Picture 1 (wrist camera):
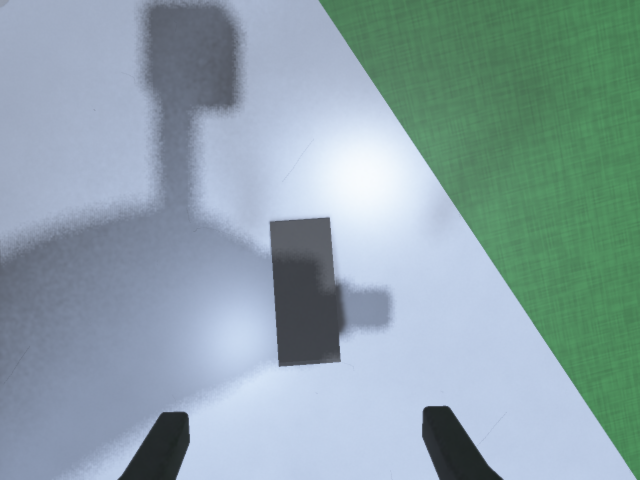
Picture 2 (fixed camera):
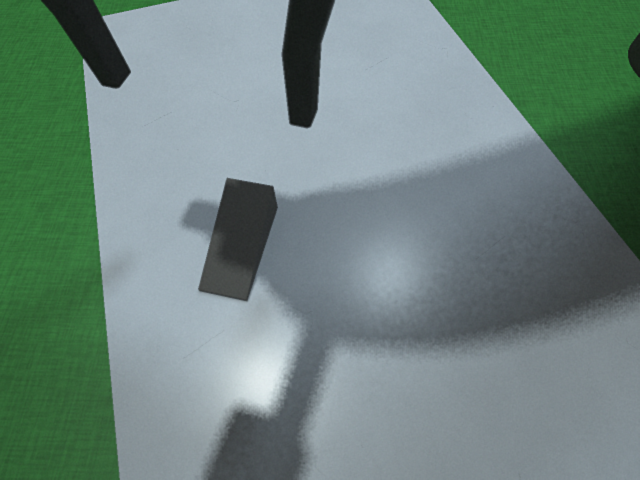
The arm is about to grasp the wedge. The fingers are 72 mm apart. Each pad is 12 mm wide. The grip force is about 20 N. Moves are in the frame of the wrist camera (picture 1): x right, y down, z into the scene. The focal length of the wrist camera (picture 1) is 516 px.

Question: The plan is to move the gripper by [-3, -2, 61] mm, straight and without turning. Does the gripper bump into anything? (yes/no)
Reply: no

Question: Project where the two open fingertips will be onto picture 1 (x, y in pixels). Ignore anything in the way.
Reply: [218, 371] and [387, 368]

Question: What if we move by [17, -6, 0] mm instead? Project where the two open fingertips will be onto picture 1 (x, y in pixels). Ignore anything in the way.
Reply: [243, 409] and [475, 403]
